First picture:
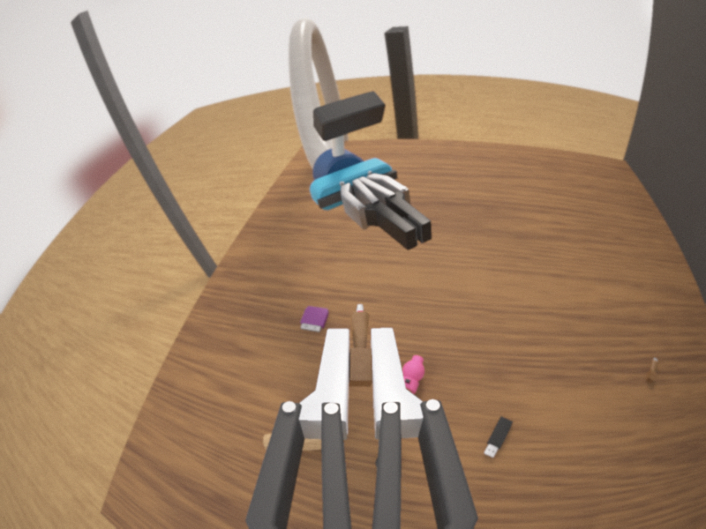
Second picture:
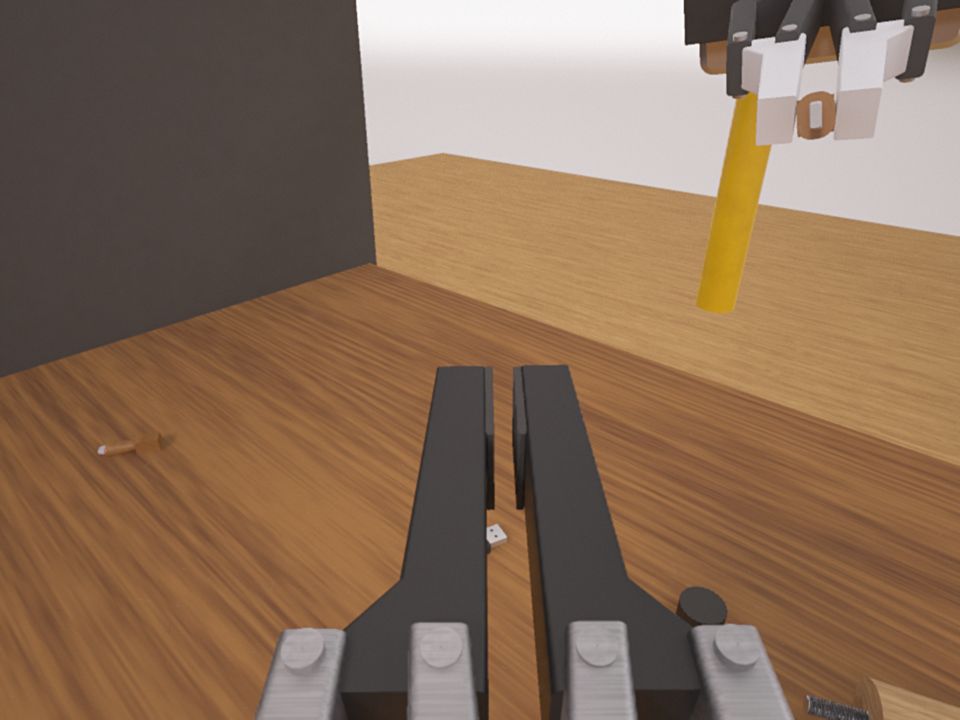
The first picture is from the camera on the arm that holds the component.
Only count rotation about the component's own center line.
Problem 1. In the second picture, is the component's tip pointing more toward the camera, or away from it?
toward
